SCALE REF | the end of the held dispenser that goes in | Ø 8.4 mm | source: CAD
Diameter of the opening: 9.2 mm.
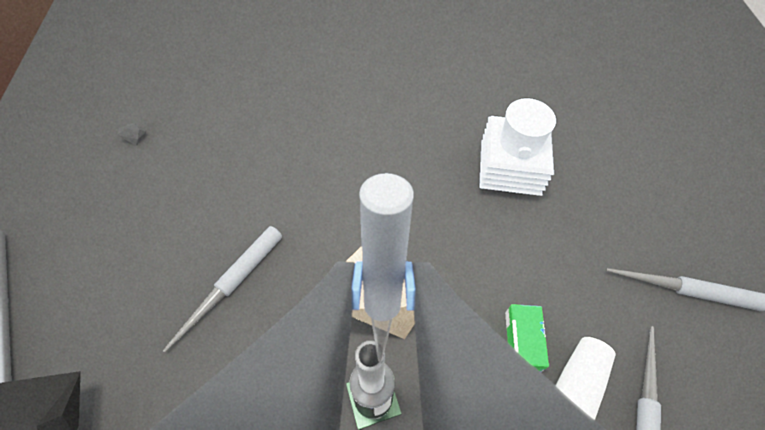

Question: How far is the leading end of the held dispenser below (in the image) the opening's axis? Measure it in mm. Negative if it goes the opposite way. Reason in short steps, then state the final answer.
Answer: Tip at [380, 359], opening at [369, 355]
Gap along the axis ≈ 0.2 mm
Pushed straight in, it lands at [380, 359]
Its miss has a component of 4.5 px toward the bottom of the picture
Scale that way ≈ 2.55 px/mm
Offset = 4.5 / 2.55 = 1.8 mm
So: 1.8
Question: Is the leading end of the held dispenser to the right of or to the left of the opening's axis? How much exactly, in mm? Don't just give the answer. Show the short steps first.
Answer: Tip at [380, 359], opening at [369, 355]
Gap along the axis ≈ 0.2 mm
Pushed straight in, it lands at [380, 359]
Its miss has a component of 10.3 px to the right
Scale that way ≈ 2.5 px/mm
Offset = 10.3 / 2.5 = 4.1 mm
So: 4.1 mm right
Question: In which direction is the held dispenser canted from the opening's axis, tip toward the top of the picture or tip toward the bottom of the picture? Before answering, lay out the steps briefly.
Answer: Tip at [380, 359]
50 mm back along its center line: [382, 301]
If it were straight, that would be at [380, 319]
The difference has a component of 18.4 px toward the top of the picture
At about 3.14 px/mm, that's 18.4 / 3.14 = 5.9 mm
Its rear end leans asin(5.9 / 50) = 7° that way, so its tip points toward the bottom of the picture
So: down
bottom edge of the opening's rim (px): [369, 367]
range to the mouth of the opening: 18.9 cm
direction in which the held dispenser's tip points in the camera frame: [-0.03, 0.62, 0.79]
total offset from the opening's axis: 4.5 mm
